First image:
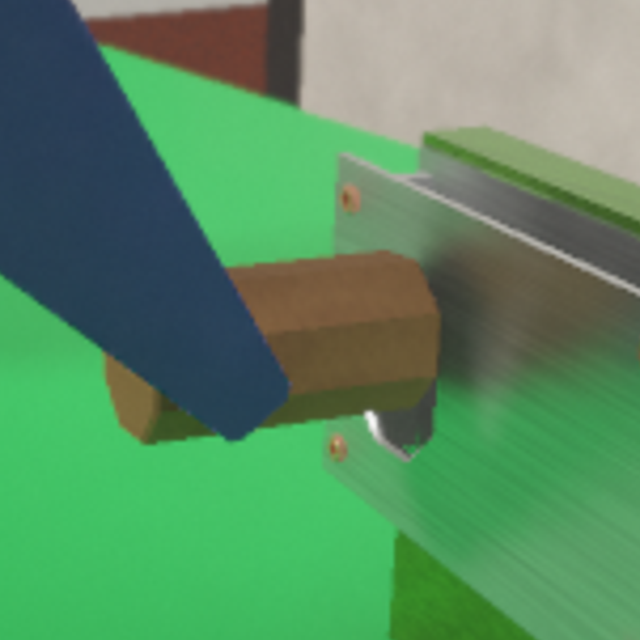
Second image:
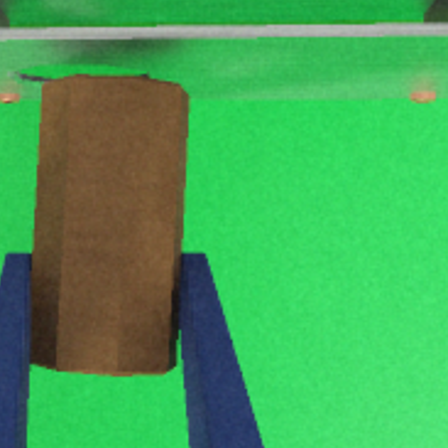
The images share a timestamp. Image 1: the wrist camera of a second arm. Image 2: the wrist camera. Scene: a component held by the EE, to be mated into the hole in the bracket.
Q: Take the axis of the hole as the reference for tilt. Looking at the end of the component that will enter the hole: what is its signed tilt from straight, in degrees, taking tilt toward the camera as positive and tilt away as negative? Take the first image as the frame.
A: 2°
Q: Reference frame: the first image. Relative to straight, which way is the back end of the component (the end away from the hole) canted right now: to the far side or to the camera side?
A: Far side
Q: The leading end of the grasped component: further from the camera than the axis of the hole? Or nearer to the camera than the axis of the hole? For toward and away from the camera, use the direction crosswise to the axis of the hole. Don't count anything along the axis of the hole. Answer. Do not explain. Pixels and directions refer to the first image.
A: nearer
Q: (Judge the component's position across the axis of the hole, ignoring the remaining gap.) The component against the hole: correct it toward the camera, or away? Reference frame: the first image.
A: away
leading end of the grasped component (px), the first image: (405, 327)
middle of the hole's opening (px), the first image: (395, 381)
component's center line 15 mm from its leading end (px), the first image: (304, 340)
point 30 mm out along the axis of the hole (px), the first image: (202, 409)
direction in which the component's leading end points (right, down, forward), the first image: [0.93, -0.13, 0.34]
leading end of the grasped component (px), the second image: (117, 86)
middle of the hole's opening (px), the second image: (80, 78)
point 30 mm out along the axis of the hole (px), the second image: (77, 272)
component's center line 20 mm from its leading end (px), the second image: (109, 225)
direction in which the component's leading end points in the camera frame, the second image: [0.05, -1.00, 0.06]
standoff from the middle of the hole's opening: 3.1 mm
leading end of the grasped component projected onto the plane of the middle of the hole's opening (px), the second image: (117, 65)
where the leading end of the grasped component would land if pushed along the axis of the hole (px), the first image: (424, 325)
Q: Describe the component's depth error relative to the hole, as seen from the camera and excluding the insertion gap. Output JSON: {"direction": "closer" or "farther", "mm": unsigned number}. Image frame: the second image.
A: {"direction": "closer", "mm": 11.2}
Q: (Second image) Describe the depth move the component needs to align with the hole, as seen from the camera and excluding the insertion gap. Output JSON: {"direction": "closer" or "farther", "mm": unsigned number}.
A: {"direction": "farther", "mm": 11.2}
